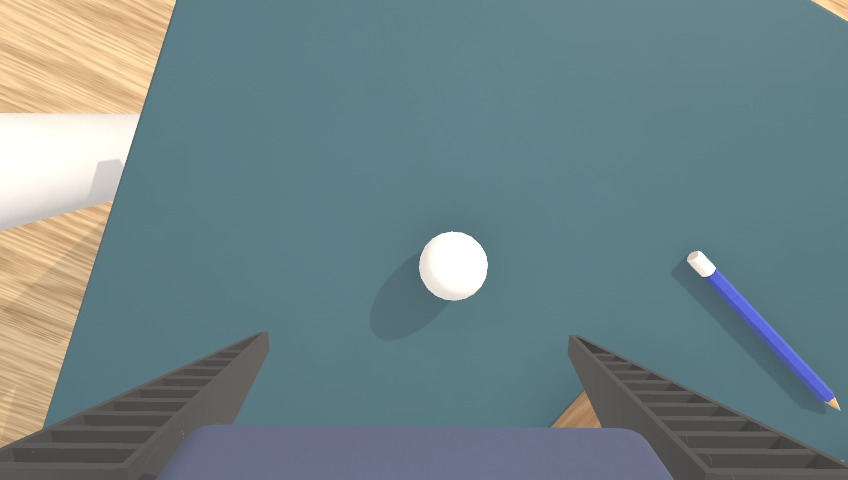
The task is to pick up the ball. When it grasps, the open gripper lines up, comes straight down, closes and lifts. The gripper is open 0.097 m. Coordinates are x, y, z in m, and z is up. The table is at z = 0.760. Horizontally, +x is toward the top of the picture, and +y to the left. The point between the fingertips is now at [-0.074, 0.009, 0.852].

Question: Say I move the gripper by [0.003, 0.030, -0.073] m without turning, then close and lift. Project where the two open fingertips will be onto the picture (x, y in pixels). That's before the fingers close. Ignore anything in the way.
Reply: [252, 265] and [460, 267]

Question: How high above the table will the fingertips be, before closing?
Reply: 0.019 m

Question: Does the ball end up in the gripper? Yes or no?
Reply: No

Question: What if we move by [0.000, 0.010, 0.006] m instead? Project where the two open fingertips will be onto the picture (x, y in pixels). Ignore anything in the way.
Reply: [232, 350] and [543, 353]

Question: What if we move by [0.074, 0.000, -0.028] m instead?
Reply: [276, 104] and [560, 108]
